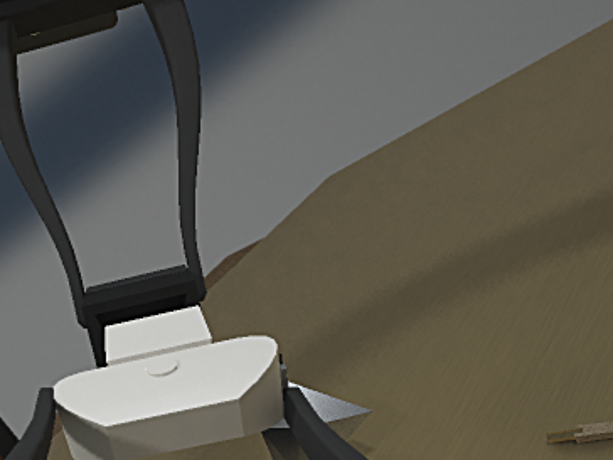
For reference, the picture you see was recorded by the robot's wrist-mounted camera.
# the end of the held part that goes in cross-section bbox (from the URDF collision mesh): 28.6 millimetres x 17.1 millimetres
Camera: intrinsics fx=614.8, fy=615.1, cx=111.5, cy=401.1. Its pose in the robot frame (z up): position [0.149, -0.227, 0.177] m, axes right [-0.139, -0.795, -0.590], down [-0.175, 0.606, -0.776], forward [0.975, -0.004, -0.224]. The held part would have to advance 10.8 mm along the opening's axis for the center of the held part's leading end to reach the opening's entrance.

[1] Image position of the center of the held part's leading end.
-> (156, 340)

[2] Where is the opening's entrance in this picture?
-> (146, 331)

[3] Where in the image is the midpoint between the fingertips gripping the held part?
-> (168, 397)

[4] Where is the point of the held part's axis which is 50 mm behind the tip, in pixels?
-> (174, 427)

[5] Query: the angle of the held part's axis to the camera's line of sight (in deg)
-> 25 deg

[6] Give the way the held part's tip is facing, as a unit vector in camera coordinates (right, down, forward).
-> [-0.02, -0.50, 0.87]

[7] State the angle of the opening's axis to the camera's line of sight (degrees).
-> 14 deg

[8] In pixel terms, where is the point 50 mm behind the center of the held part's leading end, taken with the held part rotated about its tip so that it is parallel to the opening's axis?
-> (168, 396)

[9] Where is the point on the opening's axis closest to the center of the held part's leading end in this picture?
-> (147, 339)

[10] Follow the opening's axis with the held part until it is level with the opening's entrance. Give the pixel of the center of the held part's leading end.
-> (154, 331)

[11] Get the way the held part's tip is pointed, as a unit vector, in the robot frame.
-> [0.94, -0.29, 0.21]

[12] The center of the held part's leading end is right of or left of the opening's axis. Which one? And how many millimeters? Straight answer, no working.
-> right, 2.7 mm

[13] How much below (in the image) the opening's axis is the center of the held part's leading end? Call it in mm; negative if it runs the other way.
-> 0.1

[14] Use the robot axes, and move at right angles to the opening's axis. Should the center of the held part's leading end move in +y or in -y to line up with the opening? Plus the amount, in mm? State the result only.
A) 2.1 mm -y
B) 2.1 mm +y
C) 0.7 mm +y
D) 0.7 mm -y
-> B

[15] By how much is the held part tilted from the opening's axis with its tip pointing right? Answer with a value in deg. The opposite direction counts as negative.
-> -2

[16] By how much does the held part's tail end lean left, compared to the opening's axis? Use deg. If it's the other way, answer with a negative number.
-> -2

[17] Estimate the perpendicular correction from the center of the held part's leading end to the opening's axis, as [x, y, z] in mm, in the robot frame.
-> [0.4, 2.1, 1.7]

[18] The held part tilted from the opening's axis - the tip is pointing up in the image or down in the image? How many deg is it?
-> up, 9 deg

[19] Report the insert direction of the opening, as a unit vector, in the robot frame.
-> [0.97, -0.23, 0.06]
